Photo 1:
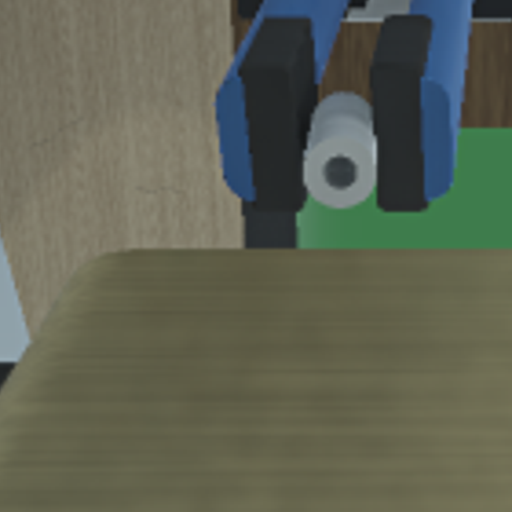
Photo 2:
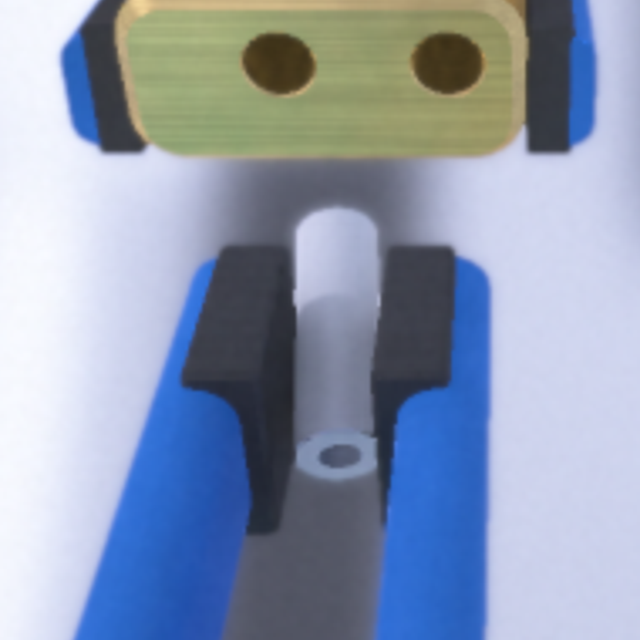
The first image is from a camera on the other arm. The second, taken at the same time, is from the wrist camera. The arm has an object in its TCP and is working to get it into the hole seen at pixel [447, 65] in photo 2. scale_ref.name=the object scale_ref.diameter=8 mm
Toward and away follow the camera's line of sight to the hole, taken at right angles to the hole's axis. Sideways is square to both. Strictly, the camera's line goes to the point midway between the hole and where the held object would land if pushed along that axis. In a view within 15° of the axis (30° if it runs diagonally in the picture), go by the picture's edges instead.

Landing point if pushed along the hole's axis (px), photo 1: (293, 333)
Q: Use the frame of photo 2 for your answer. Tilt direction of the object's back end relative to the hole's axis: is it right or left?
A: Right
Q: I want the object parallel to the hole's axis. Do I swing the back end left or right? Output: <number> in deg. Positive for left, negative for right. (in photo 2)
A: +8.0
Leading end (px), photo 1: (340, 172)
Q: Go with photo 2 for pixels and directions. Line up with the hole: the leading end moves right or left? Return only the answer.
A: Right
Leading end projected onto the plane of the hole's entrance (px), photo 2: (367, 63)
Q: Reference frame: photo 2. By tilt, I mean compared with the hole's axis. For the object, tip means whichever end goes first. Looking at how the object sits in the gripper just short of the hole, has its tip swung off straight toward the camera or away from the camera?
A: Its tip has swung 9.5° toward the camera.
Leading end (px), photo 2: (336, 234)
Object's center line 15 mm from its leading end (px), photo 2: (338, 359)
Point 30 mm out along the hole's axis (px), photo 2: (435, 218)
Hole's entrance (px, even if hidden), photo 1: (181, 336)
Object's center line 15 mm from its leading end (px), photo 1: (342, 141)
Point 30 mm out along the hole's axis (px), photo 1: (245, 186)
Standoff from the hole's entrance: 32.9 mm
